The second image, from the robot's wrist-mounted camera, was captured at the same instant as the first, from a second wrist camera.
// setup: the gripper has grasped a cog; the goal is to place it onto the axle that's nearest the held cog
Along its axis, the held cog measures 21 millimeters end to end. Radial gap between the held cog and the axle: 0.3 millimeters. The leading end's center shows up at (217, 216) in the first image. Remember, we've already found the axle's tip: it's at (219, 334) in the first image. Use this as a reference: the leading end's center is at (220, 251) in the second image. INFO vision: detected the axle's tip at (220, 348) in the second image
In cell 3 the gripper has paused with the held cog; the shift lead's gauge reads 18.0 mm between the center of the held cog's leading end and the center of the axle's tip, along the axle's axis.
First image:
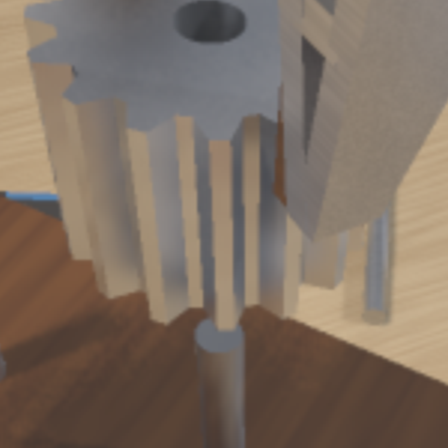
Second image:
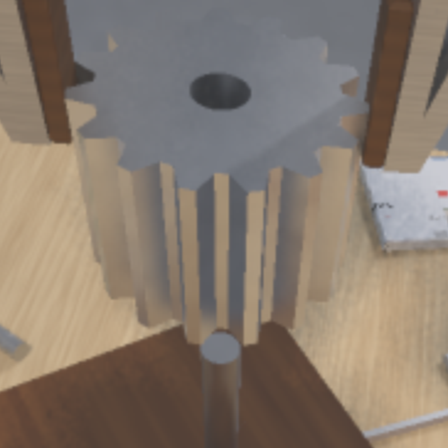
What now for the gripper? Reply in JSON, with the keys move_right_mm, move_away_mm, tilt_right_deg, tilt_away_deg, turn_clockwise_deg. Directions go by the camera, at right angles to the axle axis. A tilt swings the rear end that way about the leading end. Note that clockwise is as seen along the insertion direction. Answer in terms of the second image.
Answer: {"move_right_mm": -0.1, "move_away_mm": -0.3, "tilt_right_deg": 0, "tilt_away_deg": 0, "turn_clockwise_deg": 0}
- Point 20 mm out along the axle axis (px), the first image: (213, 201)
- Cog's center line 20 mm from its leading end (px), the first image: (210, 34)
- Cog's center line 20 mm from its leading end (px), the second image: (220, 102)
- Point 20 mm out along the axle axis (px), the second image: (220, 239)
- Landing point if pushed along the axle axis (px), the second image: (221, 346)
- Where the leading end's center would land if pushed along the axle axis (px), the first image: (221, 334)
